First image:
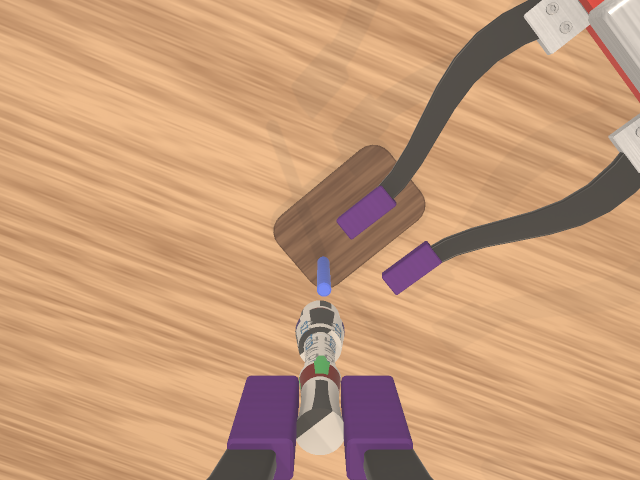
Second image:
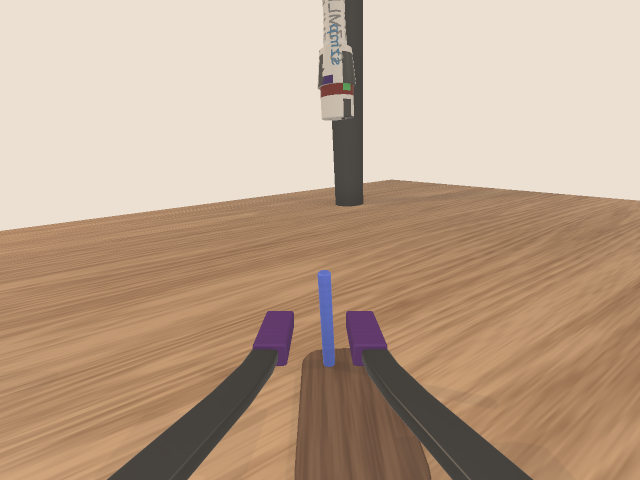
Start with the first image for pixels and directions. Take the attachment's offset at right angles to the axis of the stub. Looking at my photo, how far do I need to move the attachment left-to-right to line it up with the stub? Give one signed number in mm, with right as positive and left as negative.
+1.6 mm
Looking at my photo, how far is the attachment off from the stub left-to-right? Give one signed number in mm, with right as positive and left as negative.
-1.6 mm
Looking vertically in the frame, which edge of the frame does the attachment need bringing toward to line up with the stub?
The bottom edge
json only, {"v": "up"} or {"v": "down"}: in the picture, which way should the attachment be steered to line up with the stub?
{"v": "down"}
